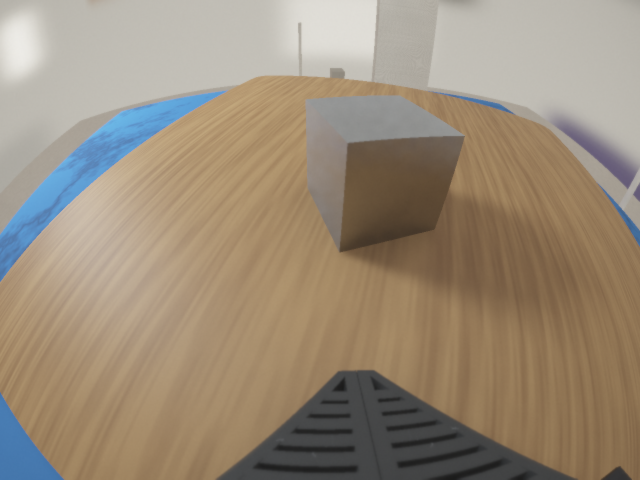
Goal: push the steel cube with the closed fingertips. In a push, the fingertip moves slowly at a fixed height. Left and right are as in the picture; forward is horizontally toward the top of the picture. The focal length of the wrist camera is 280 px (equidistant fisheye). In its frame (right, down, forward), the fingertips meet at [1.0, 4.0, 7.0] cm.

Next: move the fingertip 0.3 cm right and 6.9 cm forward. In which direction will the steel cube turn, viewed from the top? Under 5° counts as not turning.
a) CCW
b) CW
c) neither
b

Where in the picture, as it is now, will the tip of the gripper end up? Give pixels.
[348, 219]

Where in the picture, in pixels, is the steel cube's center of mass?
[374, 164]

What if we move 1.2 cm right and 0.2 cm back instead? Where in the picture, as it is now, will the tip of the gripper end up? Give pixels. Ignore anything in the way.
[398, 386]

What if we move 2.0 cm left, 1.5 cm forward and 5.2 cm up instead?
[257, 195]

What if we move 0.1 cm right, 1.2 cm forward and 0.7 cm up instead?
[359, 337]

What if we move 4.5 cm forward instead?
[346, 261]
